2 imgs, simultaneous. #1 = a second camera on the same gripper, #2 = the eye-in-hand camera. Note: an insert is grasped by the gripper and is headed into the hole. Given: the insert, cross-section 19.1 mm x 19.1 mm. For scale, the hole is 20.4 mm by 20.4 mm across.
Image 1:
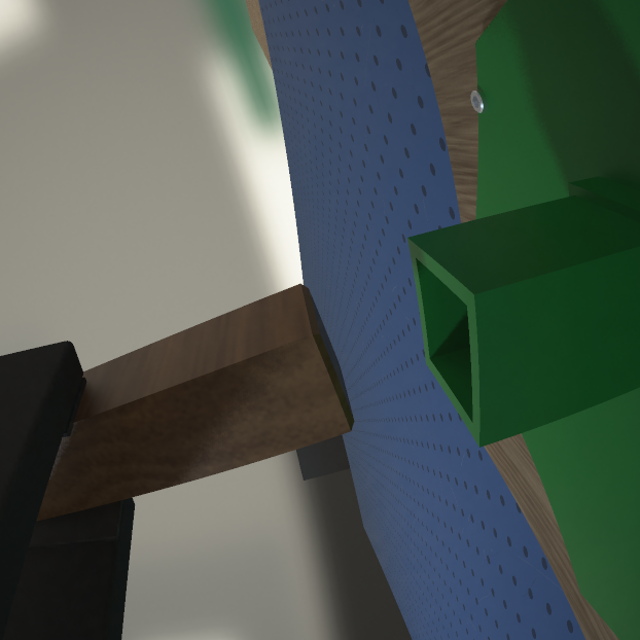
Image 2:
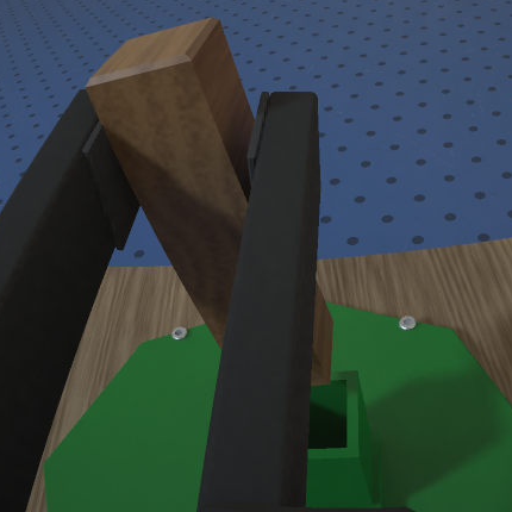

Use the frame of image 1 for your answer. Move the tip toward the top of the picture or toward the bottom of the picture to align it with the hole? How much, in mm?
2.7 mm down
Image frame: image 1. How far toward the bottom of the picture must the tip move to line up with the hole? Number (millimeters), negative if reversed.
+2.7
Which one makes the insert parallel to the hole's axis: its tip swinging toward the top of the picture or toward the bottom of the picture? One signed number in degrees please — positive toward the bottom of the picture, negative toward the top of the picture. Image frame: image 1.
+4
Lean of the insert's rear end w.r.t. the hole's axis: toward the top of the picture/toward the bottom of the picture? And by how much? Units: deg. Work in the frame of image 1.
4° down
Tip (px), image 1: (331, 352)
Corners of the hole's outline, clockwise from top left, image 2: (269, 382), (346, 379), (346, 447), (262, 449)
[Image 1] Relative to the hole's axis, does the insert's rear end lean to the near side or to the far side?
Far side
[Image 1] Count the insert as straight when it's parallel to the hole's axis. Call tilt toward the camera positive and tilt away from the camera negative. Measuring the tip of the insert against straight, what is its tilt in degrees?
+7°
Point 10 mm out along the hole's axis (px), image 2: (298, 394)
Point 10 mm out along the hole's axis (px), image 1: (388, 353)
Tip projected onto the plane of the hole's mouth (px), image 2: (306, 397)
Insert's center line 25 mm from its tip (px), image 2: (256, 285)
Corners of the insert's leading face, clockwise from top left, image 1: (308, 288), (339, 365), (354, 421), (320, 334)
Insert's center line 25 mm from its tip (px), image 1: (198, 400)
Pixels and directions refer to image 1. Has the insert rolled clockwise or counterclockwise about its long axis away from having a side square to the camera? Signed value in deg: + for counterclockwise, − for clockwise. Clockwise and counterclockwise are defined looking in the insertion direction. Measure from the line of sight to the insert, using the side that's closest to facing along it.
-31
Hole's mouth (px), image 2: (305, 414)
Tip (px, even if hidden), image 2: (293, 358)
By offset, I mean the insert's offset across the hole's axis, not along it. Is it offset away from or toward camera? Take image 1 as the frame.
Away
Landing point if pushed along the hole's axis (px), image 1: (434, 322)
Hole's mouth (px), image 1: (445, 336)
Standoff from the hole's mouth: 18.6 mm
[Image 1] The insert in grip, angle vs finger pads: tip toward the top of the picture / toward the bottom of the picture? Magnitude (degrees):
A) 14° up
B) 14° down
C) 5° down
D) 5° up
A
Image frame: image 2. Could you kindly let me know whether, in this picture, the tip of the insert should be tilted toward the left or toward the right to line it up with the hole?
The tip should be tilted toward the left.
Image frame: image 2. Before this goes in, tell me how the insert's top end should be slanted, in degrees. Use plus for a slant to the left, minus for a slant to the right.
-6°
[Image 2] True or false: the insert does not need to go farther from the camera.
True
